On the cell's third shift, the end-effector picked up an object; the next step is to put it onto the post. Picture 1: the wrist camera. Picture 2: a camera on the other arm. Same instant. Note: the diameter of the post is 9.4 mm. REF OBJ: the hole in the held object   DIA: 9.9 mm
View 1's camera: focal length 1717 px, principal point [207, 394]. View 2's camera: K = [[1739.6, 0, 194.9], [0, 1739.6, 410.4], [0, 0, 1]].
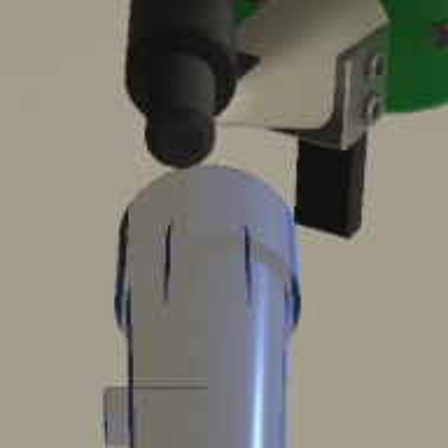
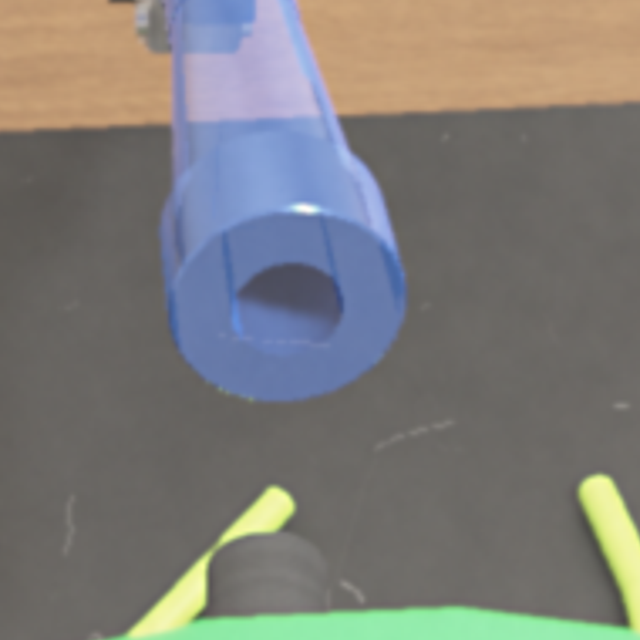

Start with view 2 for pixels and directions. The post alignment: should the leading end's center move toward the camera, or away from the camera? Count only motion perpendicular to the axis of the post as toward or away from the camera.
Away
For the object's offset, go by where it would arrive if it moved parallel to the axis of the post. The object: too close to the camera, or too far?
Too close
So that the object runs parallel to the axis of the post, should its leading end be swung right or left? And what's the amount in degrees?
Left, 5°
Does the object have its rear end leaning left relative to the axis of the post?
Yes
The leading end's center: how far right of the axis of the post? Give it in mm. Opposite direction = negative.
2.4
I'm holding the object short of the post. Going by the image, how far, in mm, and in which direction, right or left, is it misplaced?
2.4 mm, right
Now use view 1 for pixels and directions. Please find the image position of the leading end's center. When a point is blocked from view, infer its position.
[207, 238]
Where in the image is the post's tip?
[180, 142]
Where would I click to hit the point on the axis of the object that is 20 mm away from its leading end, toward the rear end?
[207, 346]
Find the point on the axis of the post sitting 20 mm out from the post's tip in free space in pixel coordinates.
[178, 218]
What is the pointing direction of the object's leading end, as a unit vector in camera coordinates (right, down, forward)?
[0.00, -0.65, 0.76]
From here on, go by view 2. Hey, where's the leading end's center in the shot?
[287, 309]
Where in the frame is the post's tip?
[265, 562]
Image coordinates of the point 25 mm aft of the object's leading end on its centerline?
[259, 162]
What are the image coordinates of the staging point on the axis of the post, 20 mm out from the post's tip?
[262, 398]
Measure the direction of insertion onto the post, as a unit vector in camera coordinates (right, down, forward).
[-0.02, 0.63, -0.78]
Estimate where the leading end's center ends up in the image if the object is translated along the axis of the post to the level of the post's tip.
[296, 529]
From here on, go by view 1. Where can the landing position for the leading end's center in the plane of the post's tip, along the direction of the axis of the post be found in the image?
[206, 127]
